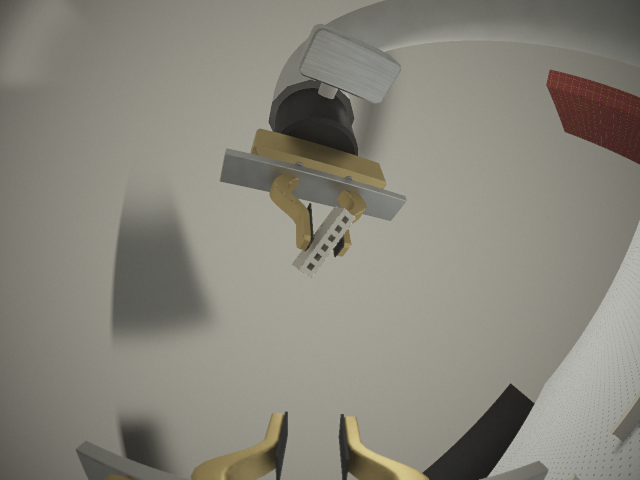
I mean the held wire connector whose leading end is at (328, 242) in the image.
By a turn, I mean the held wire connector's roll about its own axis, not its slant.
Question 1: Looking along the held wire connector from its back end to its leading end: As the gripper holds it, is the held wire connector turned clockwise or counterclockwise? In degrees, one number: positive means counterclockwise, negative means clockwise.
+26.0

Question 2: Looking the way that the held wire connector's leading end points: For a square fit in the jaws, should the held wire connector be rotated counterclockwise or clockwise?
Clockwise

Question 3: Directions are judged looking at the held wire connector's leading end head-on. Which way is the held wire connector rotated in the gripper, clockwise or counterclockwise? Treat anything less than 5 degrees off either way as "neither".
Clockwise
